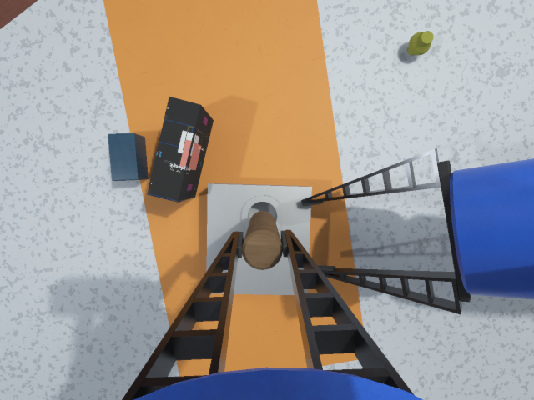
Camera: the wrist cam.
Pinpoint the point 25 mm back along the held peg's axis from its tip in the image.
(262, 229)
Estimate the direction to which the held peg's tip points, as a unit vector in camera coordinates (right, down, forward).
[-0.01, -0.08, 1.00]
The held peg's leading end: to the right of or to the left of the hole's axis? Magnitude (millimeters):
0 mm
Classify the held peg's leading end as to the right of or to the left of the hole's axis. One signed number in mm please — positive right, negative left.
0
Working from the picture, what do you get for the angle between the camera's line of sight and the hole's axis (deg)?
8°
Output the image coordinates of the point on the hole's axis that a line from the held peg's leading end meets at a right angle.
(262, 220)
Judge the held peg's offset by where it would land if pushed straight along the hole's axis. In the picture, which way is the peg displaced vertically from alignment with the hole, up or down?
Down
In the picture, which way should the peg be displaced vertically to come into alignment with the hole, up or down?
Up
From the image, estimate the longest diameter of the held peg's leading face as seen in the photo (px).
22 px
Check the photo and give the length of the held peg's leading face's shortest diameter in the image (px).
22 px
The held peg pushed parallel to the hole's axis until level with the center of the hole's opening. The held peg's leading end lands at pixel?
(262, 219)
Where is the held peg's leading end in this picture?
(262, 223)
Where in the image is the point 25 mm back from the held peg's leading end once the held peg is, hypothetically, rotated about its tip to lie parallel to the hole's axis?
(262, 229)
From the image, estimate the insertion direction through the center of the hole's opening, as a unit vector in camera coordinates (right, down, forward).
[-0.02, -0.08, 1.00]
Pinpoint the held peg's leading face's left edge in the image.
(251, 223)
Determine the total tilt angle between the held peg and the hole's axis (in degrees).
1°
